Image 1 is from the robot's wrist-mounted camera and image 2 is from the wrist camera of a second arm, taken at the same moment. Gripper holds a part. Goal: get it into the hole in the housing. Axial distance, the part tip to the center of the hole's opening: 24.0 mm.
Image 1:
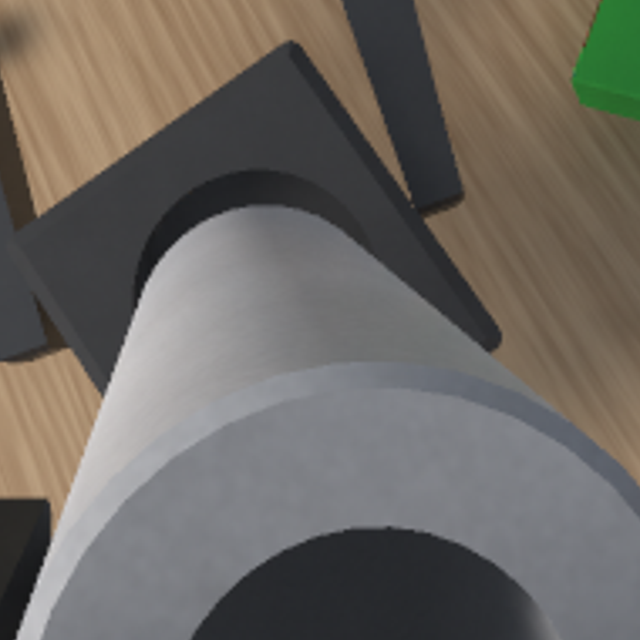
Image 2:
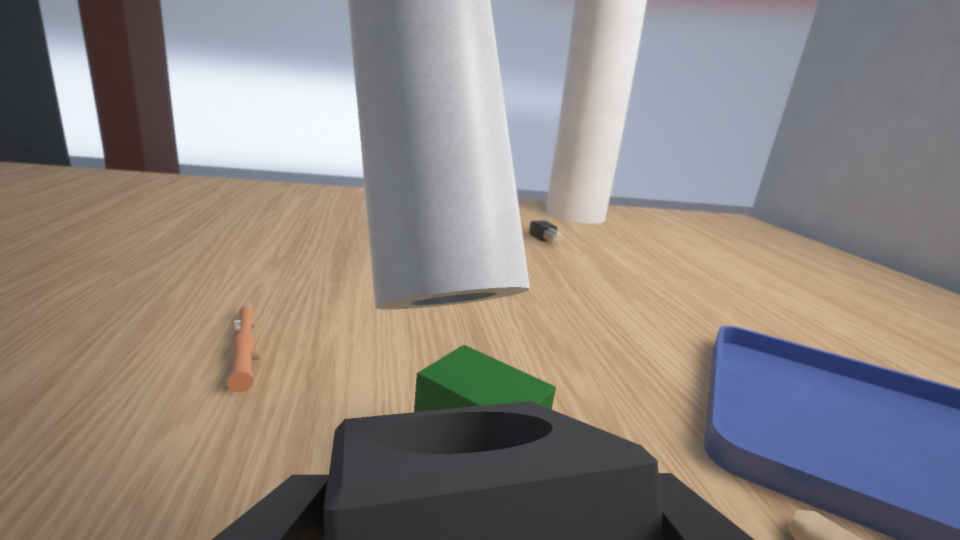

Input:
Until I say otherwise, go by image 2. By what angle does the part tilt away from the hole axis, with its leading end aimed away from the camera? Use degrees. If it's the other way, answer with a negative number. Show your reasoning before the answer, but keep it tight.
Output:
If it were straight, the part would be seen about 93° from end-on
It's seen about 95° from end-on
Its rear end leans 95 - 93 = 2° away from the camera, so its leading end points toward the camera
So: -2

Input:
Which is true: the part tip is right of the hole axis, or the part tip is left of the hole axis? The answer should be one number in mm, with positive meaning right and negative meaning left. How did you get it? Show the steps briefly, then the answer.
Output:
Leading end at [453, 299], hole at [464, 428]
Gap along the axis ≈ 24.0 mm
Pushed straight in, it lands at [458, 425]
Its miss has a component of 5.7 px left
Scale that way ≈ 5.37 px/mm
Offset = 5.7 / 5.37 = 1.1 mm
So: -1.1
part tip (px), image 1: [264, 339]
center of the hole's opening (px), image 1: [257, 296]
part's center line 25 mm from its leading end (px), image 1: [273, 374]
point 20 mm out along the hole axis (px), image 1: [248, 315]
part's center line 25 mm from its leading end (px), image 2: [439, 177]
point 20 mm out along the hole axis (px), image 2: [459, 319]
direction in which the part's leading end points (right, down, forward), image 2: [0.12, 0.98, -0.14]
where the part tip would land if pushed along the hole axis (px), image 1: [273, 313]

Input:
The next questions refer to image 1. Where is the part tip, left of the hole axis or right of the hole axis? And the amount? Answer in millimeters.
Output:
right, 2.0 mm

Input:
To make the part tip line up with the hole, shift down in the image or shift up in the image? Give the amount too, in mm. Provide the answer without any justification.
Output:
up, 2.1 mm
